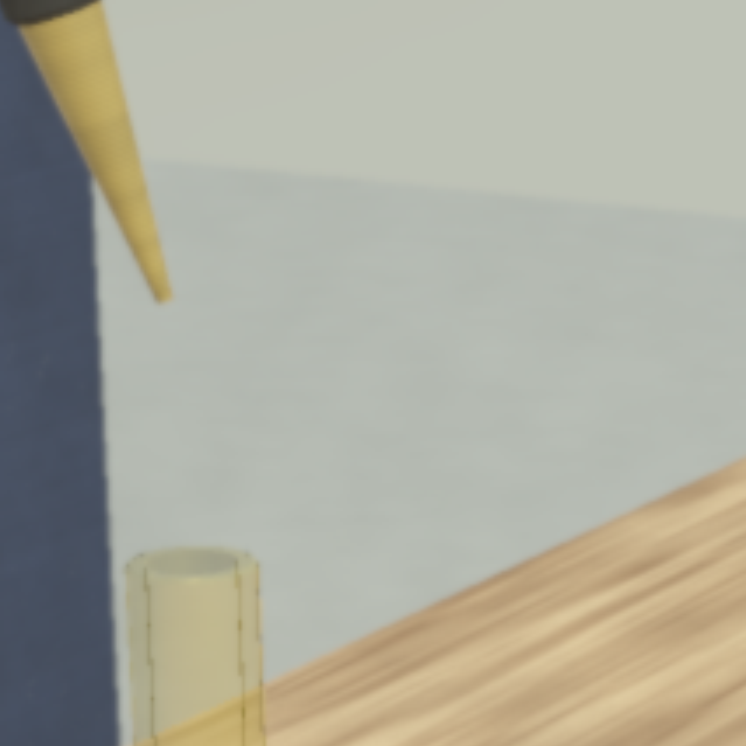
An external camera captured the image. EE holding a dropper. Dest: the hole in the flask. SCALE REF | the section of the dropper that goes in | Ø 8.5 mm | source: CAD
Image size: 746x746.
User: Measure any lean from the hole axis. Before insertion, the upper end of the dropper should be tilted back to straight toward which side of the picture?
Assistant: Right
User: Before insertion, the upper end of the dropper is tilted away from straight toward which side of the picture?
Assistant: Left
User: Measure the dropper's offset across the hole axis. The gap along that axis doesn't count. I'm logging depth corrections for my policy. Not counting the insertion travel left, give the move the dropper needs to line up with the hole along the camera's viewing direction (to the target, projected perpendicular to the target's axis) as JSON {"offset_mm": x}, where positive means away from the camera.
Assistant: {"offset_mm": -10.5}
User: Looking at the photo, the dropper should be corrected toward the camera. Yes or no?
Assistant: Yes
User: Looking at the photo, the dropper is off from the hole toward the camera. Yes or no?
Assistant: No
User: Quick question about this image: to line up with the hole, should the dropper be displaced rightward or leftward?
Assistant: It should be displaced rightward.
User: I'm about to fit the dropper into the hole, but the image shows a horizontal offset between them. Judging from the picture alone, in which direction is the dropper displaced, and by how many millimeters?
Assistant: Left, 1.5 mm.
